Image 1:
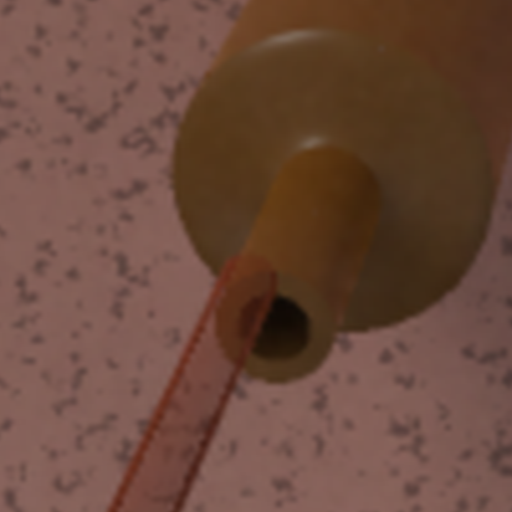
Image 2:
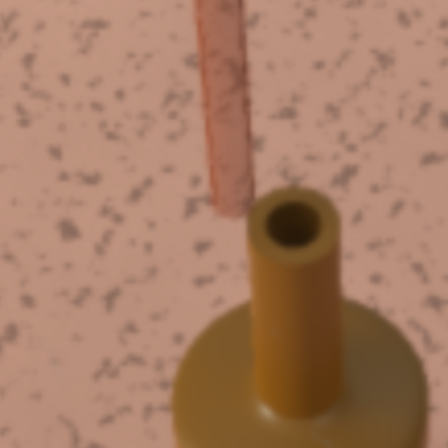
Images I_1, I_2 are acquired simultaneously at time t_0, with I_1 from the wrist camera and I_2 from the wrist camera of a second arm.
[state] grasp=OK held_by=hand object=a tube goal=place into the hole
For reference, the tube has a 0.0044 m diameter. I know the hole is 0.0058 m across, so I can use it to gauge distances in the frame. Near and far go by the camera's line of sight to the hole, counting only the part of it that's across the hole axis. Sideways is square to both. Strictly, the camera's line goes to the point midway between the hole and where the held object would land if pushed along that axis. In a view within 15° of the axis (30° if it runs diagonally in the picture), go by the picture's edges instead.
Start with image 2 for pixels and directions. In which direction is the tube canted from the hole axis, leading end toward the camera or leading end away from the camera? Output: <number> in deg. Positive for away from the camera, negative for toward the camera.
0.1
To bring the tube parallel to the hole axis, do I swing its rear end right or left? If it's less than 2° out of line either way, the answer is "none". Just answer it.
none
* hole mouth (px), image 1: [274, 328]
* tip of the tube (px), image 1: [249, 279]
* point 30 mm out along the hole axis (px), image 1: [210, 485]
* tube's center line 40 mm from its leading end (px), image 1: [151, 496]
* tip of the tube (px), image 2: [233, 200]
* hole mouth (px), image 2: [293, 224]
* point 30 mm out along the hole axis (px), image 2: [285, 41]
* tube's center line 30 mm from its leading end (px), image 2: [219, 12]
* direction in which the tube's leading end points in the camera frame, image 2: [-0.01, 0.55, 0.83]
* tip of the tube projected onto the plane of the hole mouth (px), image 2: [235, 225]
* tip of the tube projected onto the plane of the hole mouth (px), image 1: [258, 260]
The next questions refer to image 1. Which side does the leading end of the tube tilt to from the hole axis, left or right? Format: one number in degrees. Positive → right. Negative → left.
0.1
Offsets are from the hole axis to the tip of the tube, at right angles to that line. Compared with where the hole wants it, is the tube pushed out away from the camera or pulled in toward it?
Pulled in
